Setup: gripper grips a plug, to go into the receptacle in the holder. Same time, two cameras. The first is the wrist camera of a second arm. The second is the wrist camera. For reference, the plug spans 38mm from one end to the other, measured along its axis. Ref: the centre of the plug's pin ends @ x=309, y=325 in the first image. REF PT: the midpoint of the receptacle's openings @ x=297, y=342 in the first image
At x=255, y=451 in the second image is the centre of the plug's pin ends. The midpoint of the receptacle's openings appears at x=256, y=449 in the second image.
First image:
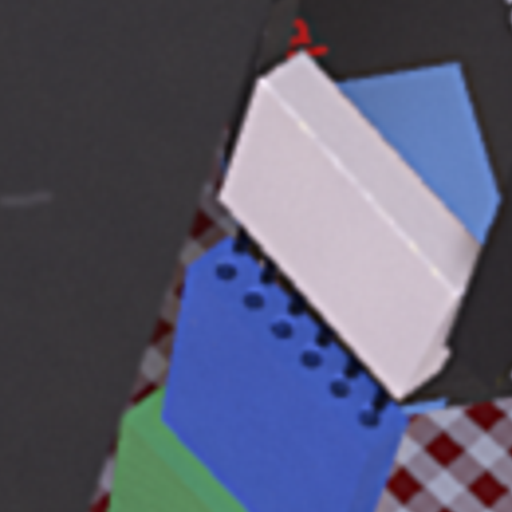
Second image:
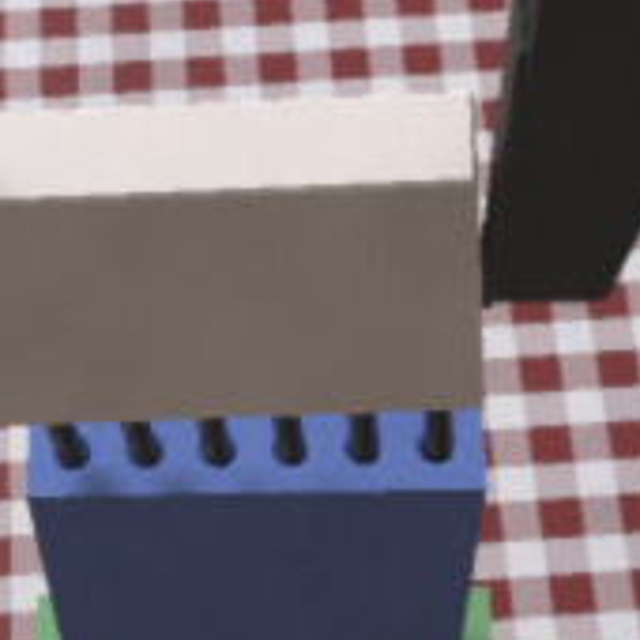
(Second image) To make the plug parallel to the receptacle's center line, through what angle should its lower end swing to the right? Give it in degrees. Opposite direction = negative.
-4.6
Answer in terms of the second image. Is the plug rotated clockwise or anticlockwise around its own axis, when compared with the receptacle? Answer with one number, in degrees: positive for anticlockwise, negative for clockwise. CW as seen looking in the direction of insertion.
-1.1
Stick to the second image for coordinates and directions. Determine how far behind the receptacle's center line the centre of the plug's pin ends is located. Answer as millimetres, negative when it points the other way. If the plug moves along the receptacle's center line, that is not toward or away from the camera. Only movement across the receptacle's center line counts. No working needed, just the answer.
-1.4
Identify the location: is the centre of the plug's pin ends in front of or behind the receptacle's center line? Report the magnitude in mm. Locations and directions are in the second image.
In front, 1.4 mm
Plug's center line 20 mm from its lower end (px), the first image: x=343, y=249
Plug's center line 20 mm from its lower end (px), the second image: x=223, y=310
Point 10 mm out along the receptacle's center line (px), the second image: x=253, y=383
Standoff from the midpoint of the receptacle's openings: 2.6 mm
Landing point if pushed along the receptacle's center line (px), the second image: x=255, y=467
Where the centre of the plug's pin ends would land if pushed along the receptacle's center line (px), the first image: x=306, y=335
